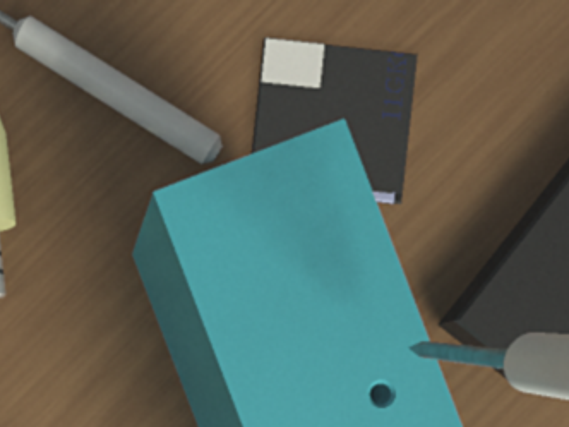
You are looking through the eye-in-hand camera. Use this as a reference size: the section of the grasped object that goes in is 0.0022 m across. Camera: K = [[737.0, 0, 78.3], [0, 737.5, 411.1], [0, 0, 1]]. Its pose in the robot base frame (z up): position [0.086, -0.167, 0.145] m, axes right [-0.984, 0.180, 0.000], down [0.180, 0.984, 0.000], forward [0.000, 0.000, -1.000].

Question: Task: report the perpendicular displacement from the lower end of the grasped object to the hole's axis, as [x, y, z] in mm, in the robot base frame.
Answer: [2.0, 5.8, 0.0]

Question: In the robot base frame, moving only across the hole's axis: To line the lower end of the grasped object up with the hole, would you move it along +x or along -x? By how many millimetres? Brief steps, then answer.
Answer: Move down in the image ≈ 5.9 mm, along [0.06, 1.00, 0.00]
Move farther from the camera ≈ -1.6 mm, along [-1.00, 0.06, 0.00]
x: 5.9 × 0.06 + -1.6 × -1.0 = 2.0 mm
Final answer: +x, 2.0 mm

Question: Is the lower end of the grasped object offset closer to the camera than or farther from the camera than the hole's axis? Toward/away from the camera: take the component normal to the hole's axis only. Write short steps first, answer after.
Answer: Leading end at (409, 347), hole at (381, 393)
Gap along the axis ≈ 7.0 mm
Pushed straight in, it lands at (387, 351)
Its miss has a component of 11.3 px farther from the camera
Scale that way ≈ 6.92 px/mm
Offset = 11.3 / 6.92 = 1.6 mm
Final answer: Farther

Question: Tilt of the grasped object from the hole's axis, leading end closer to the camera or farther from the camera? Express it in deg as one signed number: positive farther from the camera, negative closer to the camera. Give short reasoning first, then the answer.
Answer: If it were straight, the grasped object would be seen about 25° from end-on
It's seen about 30° from end-on
Its tail end leans 30 - 25 = 5° farther from the camera, so its leading end points closer to the camera
Final answer: -5

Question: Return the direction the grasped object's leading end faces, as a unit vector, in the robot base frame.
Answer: [0.08, -0.17, -0.98]

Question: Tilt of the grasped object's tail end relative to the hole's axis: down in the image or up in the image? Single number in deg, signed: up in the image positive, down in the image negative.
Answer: -9

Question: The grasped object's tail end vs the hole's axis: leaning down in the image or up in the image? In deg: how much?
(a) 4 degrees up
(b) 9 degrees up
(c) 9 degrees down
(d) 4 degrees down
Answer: c

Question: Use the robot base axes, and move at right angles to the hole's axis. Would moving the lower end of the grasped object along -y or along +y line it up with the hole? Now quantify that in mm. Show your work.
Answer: Move down in the image ≈ 5.9 mm, along [0.06, 1.00, 0.00]
Move farther from the camera ≈ -1.6 mm, along [-1.00, 0.06, 0.00]
y: 5.9 × 1.0 + -1.6 × 0.06 = 5.8 mm
Final answer: +y, 5.8 mm

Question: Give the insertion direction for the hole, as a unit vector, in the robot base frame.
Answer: [0.00, 0.00, -1.00]
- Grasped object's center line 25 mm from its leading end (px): (544, 364)
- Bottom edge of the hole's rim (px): (383, 404)
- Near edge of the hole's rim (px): (370, 395)
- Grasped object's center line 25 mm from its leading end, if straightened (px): (520, 326)
